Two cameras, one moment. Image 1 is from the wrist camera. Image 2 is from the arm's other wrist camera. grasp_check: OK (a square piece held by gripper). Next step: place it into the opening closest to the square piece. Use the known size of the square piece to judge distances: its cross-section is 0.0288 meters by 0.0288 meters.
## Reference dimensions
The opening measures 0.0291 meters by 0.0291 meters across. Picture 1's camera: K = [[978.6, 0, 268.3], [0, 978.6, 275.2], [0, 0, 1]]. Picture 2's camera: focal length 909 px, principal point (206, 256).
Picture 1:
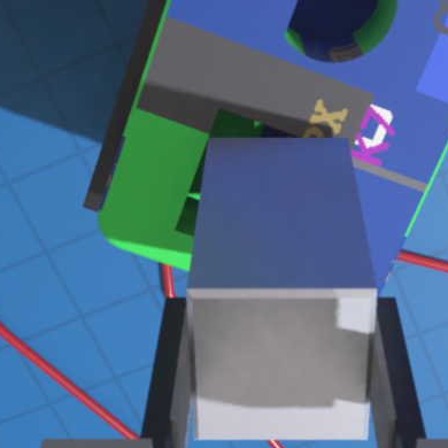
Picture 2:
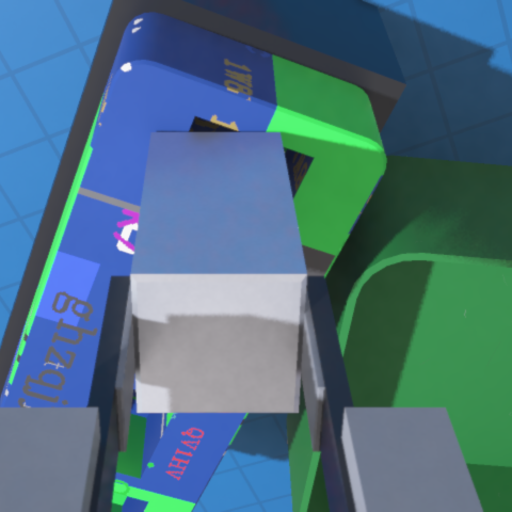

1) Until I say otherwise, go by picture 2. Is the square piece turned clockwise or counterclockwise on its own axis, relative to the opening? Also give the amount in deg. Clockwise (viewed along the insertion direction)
Counterclockwise, 21°
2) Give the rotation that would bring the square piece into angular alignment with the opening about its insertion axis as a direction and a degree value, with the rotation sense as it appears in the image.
clockwise 21 deg
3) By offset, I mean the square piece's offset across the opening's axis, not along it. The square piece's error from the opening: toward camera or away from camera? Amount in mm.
Toward camera, 0.9 mm.
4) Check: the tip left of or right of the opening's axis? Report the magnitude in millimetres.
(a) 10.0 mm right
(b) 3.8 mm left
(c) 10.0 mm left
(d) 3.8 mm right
b
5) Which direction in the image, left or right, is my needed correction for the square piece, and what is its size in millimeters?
Right, 3.8 mm
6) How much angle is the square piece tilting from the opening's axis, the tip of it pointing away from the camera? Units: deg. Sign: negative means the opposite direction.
6
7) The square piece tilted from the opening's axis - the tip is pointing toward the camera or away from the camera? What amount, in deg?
Away, 6°
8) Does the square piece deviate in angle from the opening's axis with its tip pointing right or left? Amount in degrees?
Left, 1°
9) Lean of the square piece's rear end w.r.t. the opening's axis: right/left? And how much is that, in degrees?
Right, 1°
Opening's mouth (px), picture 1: (259, 193)
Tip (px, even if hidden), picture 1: (277, 199)
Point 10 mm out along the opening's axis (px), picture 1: (260, 208)
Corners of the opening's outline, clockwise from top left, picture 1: (218, 107), (347, 154), (298, 272), (174, 230)
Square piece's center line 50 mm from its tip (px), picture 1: (280, 323)
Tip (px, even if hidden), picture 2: (215, 189)
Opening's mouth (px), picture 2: (231, 188)
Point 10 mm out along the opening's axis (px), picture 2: (231, 211)
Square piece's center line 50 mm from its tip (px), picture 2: (217, 304)
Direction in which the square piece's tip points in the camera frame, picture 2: [0.00, -0.49, 0.87]
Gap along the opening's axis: 1.8 mm
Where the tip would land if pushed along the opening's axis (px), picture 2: (215, 185)
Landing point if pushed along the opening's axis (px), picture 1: (277, 196)
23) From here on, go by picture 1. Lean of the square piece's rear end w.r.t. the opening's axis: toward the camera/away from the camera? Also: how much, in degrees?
Away, 6°
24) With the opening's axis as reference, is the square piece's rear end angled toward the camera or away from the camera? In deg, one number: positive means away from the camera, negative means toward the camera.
6
